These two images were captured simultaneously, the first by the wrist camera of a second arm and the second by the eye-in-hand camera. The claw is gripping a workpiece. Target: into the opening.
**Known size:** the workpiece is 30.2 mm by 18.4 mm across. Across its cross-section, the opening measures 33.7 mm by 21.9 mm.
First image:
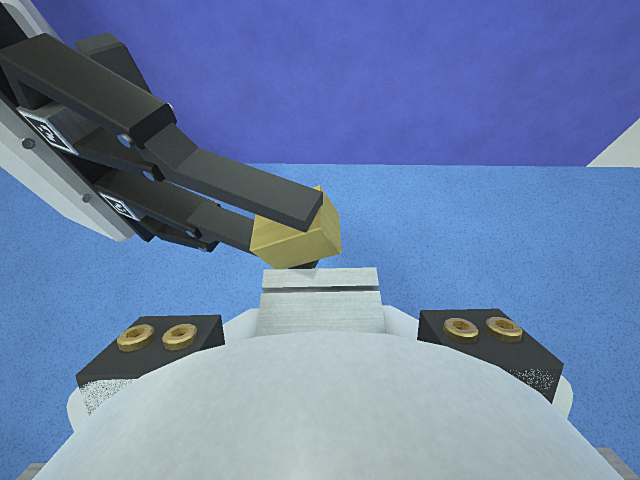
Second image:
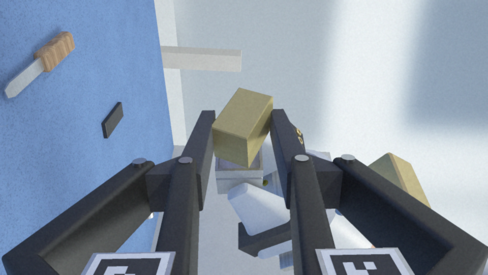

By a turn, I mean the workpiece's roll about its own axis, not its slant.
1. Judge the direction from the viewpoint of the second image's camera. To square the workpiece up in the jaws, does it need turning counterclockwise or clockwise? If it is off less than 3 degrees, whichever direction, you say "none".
counterclockwise
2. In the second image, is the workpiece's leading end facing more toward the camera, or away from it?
away
